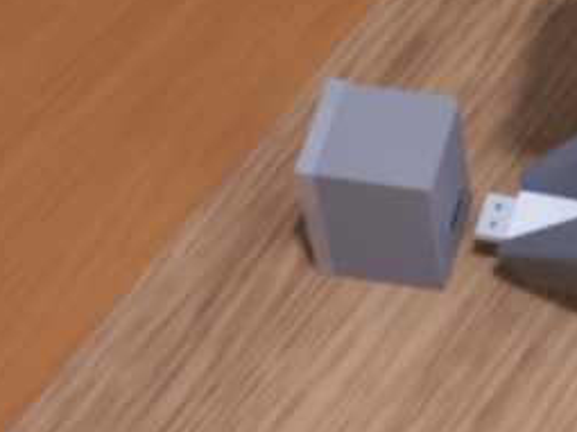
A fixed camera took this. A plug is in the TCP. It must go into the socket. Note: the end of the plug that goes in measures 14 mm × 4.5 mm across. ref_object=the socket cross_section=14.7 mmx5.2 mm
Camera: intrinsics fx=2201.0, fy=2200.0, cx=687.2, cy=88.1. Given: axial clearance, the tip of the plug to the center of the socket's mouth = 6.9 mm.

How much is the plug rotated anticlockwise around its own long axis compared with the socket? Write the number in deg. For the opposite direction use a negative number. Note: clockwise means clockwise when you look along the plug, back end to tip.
0
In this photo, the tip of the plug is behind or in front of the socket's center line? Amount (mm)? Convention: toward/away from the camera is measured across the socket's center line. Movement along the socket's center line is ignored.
Can't tell exactly from this view: somewhere between 8.0 mm in front and 4.0 mm behind. I'd look again from closer, or from another side.
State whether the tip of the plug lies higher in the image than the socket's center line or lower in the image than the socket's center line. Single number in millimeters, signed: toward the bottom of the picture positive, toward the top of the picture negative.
0.7
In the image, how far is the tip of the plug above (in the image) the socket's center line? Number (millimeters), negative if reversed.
-0.7
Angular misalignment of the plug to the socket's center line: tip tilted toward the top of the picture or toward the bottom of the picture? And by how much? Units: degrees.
up, 2°
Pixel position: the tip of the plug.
[481, 217]
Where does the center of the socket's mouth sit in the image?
[456, 211]
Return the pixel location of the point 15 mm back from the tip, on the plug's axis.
[533, 226]
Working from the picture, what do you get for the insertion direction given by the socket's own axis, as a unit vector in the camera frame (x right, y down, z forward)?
[-0.98, -0.13, 0.12]
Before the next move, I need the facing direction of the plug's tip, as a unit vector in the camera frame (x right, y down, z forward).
[-0.98, -0.17, 0.09]
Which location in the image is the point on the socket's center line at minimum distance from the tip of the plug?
[480, 215]
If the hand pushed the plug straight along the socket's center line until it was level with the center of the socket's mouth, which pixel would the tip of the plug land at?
[457, 214]
